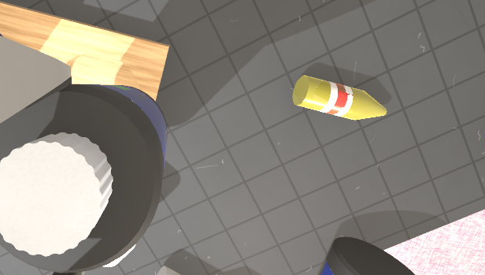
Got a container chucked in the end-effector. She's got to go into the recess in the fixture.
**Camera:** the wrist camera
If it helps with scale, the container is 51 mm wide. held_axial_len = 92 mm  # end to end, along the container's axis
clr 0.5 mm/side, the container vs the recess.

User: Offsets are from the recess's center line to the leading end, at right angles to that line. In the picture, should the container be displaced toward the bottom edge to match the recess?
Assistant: No
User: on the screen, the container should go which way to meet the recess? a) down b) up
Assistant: b
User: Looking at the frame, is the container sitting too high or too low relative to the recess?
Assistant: Too low
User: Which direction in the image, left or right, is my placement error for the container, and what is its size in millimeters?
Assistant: Right, 16 mm
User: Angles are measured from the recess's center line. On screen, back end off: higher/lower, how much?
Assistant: Higher, 11.4°
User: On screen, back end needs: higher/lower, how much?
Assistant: Lower, 11.4°
